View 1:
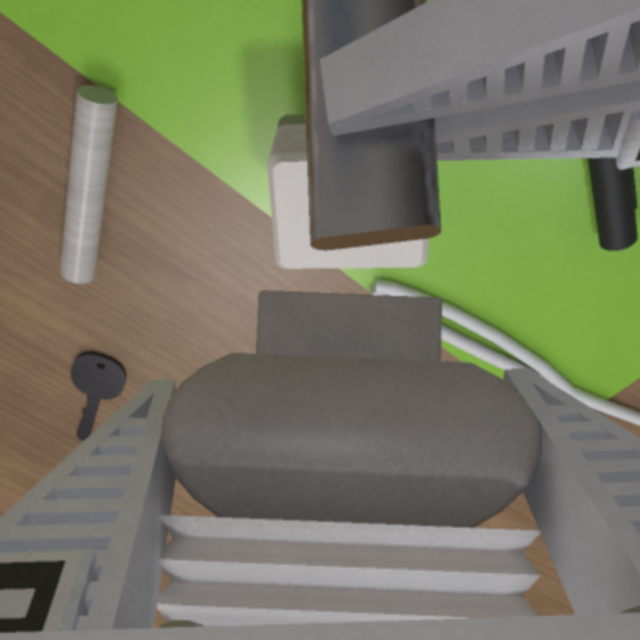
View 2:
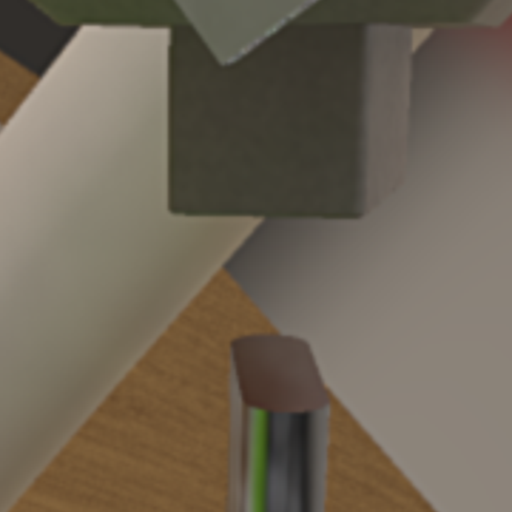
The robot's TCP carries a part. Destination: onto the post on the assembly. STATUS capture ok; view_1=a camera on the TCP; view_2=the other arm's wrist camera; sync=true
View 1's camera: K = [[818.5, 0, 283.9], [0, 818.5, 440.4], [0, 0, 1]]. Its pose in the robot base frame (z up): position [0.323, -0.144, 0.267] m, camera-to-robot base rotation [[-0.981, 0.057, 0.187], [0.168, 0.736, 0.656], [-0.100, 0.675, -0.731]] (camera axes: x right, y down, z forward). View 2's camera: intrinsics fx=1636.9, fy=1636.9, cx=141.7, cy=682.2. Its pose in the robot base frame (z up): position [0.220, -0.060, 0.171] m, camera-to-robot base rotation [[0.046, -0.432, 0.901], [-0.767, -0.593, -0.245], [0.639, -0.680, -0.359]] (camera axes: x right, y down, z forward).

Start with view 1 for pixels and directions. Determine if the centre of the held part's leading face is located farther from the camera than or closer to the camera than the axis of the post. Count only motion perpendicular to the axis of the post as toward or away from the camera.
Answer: closer

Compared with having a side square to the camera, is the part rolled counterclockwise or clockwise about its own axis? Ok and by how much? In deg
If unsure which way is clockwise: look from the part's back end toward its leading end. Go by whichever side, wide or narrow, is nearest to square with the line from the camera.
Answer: 3.8° clockwise

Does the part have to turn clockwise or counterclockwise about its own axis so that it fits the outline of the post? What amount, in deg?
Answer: 13.8° counterclockwise

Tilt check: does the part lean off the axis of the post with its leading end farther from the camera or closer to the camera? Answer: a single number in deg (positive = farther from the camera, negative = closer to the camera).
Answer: -0.7

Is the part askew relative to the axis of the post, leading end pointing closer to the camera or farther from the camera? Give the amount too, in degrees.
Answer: 0.7° closer

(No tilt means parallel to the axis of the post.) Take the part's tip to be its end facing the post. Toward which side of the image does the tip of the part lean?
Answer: Right
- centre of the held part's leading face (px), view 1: x=347, y=305
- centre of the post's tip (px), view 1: x=374, y=238
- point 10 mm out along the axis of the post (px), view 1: x=377, y=300
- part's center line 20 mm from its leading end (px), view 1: x=343, y=433
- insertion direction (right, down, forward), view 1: [-0.03, -0.99, 0.14]
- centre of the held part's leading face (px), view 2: x=297, y=198
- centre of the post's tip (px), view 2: x=277, y=370
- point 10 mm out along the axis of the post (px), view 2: x=282, y=221
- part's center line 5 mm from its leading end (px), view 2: x=299, y=121
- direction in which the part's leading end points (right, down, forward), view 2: [0.00, 0.93, 0.36]
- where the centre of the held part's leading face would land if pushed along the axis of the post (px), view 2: x=291, y=353
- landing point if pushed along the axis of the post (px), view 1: x=344, y=238

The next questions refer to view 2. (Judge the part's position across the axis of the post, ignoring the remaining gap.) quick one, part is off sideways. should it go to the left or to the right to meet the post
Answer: to the left
